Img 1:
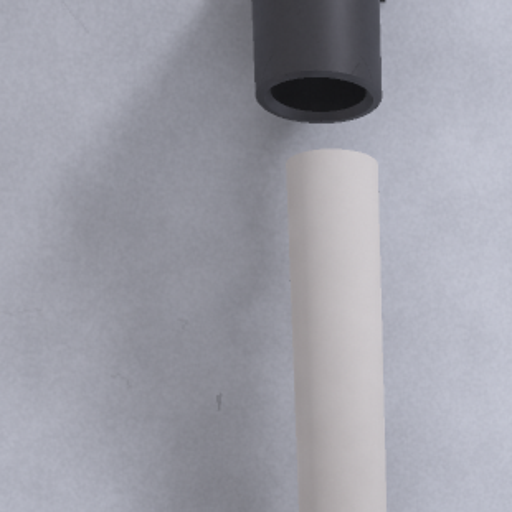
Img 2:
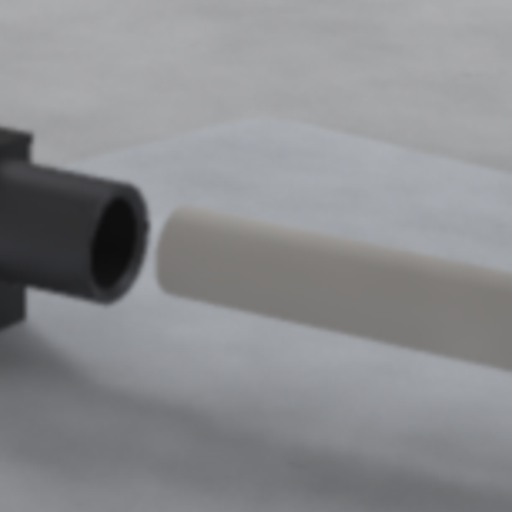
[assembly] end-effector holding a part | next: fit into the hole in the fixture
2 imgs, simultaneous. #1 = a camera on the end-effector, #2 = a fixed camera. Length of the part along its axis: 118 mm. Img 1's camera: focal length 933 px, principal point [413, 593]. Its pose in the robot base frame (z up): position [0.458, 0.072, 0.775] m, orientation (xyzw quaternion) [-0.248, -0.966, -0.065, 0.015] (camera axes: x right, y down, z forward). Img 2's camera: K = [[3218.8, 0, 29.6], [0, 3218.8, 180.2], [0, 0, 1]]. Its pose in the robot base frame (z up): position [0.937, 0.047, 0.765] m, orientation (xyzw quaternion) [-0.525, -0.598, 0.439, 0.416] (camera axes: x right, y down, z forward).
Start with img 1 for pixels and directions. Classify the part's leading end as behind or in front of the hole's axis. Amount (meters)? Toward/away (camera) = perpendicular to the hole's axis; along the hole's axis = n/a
In front, 0.001 m
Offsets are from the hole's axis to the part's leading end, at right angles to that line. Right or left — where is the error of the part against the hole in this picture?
Right
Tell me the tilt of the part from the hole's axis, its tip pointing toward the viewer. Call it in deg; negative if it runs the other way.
0.0
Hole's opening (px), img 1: [319, 100]
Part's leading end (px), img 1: [332, 165]
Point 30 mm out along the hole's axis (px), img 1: [325, 291]
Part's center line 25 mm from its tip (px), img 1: [337, 322]
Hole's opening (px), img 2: [118, 244]
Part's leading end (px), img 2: [178, 250]
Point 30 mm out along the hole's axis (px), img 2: [279, 279]
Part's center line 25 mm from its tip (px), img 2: [314, 279]
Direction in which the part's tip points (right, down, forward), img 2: [-0.84, -0.18, 0.52]
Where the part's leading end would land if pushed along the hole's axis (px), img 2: [124, 238]
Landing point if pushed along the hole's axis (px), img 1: [330, 98]
